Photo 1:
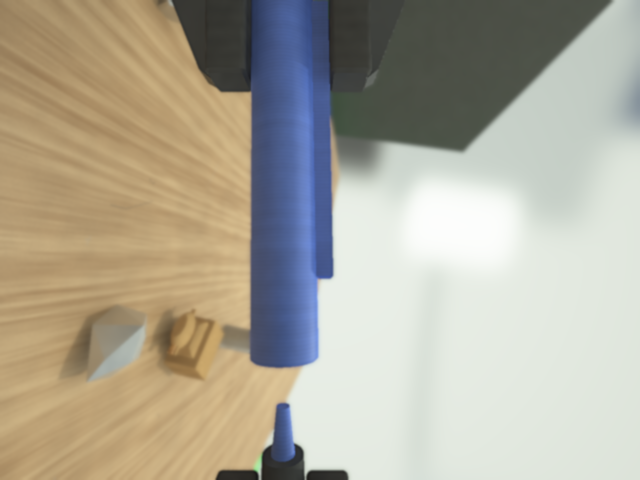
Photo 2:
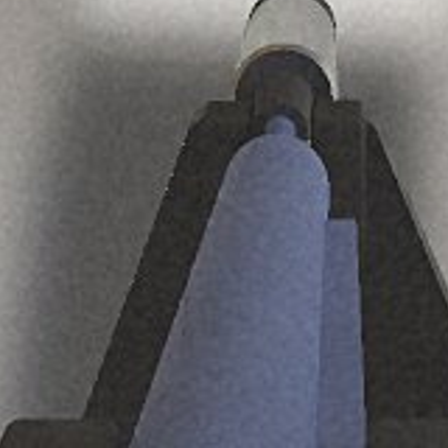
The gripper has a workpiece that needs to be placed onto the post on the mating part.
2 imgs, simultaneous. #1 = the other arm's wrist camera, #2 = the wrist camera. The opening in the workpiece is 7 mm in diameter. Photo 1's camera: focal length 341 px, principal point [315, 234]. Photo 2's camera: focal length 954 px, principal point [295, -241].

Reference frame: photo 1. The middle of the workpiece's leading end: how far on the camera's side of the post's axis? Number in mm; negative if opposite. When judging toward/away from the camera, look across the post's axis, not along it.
0.0
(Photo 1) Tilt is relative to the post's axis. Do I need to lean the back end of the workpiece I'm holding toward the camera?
Yes.
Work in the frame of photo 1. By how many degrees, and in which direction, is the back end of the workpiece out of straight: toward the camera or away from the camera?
6°, away from the camera
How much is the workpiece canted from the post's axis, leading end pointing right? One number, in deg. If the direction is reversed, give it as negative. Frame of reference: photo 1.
0
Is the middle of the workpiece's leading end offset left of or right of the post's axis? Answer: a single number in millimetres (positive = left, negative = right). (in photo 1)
-0.2
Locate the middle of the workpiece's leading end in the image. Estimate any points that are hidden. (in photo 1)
[284, 359]
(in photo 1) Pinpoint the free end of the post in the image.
[283, 405]
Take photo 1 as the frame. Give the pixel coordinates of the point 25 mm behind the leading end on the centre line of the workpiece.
[283, 181]
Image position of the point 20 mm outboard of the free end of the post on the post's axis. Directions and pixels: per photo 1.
[283, 259]
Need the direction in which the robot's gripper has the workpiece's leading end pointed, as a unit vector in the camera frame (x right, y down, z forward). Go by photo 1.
[0.02, 0.99, -0.12]
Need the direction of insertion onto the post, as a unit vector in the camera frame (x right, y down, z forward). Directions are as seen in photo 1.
[0.00, 1.00, -0.02]
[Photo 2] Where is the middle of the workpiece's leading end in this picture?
[276, 187]
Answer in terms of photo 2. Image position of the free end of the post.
[277, 158]
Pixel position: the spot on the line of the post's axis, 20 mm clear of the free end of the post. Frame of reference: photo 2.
[265, 267]
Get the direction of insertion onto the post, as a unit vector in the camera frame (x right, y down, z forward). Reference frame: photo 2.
[0.03, 0.00, 1.00]
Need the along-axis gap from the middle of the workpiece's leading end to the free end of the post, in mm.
6.3
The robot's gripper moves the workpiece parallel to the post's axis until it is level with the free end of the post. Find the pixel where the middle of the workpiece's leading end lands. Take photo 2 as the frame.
[279, 158]
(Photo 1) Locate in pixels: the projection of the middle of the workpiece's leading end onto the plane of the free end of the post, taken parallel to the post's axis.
[284, 405]
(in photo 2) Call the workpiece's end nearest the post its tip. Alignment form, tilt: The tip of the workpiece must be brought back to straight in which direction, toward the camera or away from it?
The tip must be brought back 5° toward the camera.
